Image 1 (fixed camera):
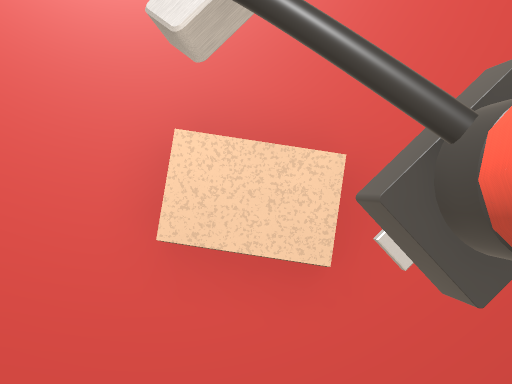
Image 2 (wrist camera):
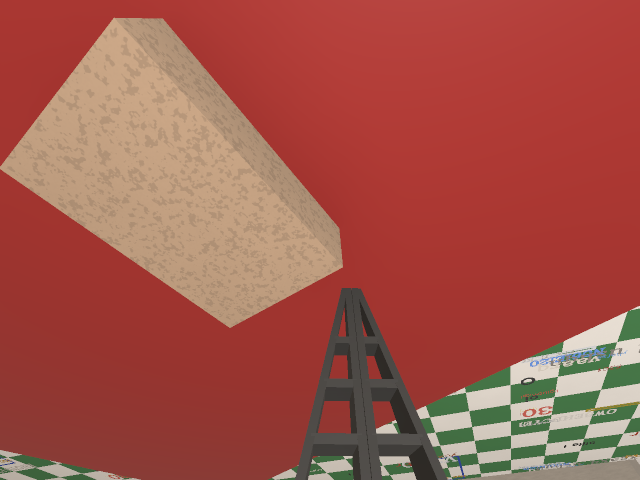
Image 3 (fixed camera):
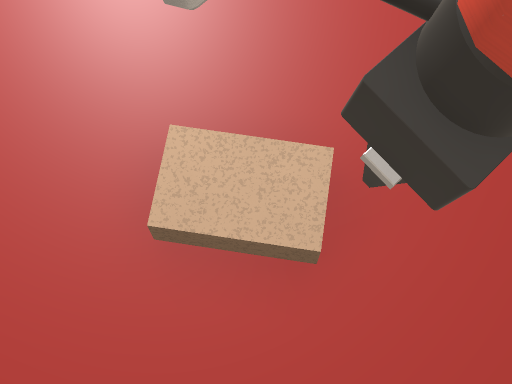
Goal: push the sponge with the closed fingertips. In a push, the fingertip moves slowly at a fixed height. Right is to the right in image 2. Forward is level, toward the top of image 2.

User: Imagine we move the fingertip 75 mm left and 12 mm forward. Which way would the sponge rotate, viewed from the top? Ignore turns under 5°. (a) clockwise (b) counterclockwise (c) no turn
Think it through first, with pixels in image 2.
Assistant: The push goes from (350, 291) to (190, 273).
In image 2, it goes mostly left.
The center of mass is at (203, 204).
The push's line passes below the center of mass.
Pushing left, below the center of mass, turns it clockwise.
Answer: a

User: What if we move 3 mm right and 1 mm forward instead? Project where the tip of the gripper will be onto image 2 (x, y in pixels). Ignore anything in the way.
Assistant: (356, 290)

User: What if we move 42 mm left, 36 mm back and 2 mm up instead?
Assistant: (270, 340)

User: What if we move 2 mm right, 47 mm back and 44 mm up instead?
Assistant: (357, 433)

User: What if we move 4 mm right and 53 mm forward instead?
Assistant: (370, 194)

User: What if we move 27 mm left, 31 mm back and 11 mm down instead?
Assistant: (298, 316)

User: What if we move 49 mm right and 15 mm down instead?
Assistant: (441, 271)
